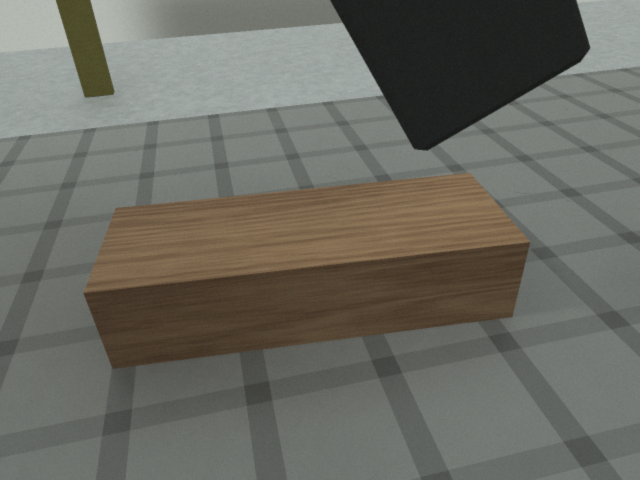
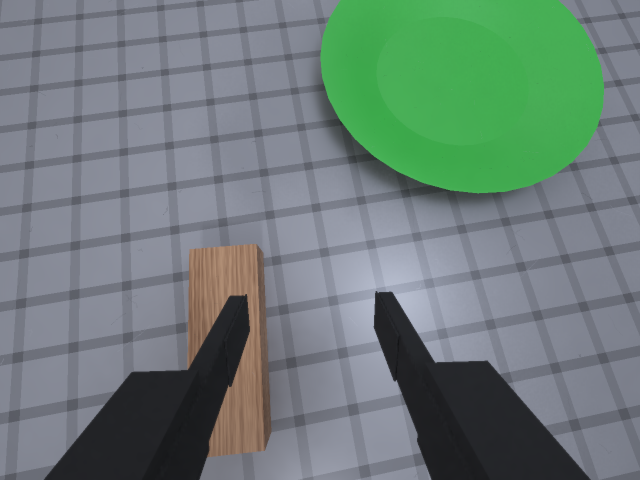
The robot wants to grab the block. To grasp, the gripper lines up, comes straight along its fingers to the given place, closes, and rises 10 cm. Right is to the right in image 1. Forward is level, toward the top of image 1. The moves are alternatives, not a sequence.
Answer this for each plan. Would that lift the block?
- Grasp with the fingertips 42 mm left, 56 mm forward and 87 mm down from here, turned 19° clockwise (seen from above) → No
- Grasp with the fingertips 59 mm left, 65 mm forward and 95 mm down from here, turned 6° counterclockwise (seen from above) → No
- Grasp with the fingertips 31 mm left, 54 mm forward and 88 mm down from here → Yes
